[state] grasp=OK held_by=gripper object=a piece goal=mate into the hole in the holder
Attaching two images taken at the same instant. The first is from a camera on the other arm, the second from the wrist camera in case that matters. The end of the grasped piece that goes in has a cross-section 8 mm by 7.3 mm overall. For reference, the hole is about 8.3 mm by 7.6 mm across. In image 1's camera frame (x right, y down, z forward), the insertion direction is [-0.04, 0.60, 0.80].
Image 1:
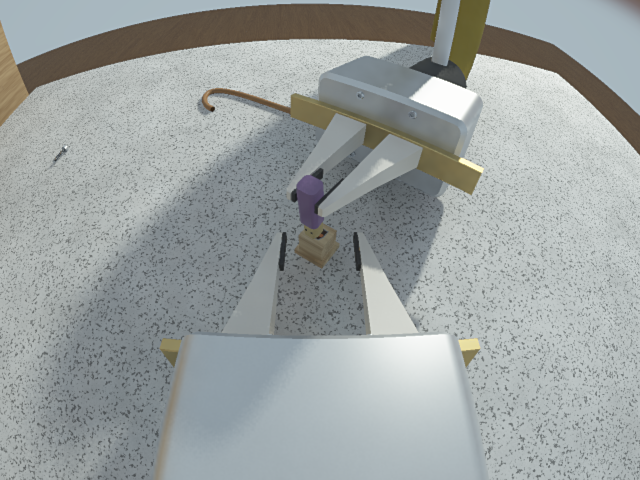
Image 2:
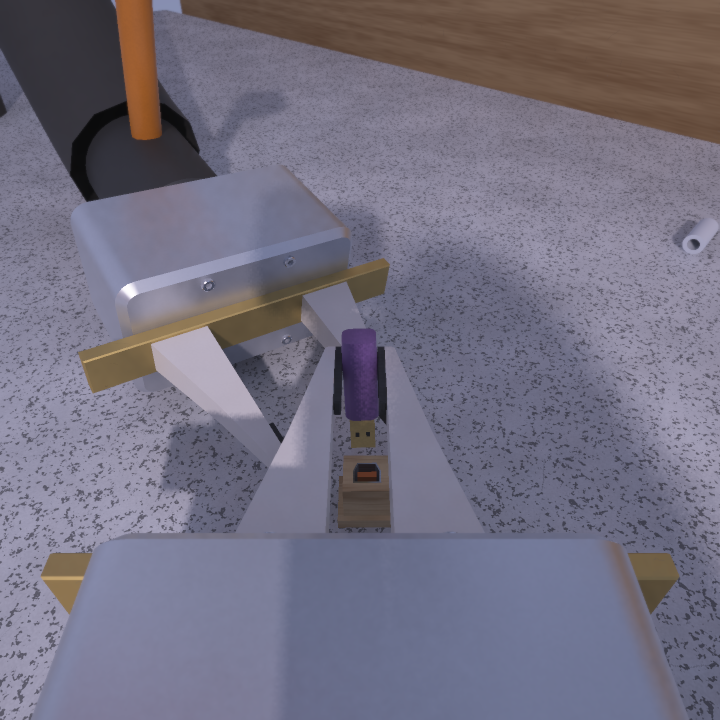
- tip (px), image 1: [313, 232]
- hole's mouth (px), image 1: [317, 232]
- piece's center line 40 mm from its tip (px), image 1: [309, 184]
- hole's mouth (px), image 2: [366, 472]
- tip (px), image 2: [363, 441]
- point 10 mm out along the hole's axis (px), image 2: [366, 452]
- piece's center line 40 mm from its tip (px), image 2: [358, 336]
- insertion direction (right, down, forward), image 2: [0.01, 0.78, 0.62]
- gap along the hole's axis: 8.3 mm
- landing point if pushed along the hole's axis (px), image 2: [363, 457]
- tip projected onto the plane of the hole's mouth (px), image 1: [312, 241]
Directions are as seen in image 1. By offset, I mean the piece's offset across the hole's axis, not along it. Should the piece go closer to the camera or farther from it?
Farther
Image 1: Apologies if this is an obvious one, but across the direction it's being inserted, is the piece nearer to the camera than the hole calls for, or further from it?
nearer
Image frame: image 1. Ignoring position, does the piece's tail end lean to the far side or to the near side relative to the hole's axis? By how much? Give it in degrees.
near side, 7.3°
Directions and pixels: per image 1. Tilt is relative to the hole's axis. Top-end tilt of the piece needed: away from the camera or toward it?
The top end needs tilting 7.3° away from the camera.
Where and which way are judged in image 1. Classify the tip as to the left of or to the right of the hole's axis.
left
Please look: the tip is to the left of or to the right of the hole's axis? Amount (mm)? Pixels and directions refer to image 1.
left, 2.7 mm
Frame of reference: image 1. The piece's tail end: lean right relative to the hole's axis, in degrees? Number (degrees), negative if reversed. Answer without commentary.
-3.0
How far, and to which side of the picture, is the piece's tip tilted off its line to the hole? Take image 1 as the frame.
3.0° to the right
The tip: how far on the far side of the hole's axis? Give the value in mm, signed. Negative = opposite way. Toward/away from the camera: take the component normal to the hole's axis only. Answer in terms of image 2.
6.6
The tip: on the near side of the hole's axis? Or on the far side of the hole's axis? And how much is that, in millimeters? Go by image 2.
far side, 6.6 mm
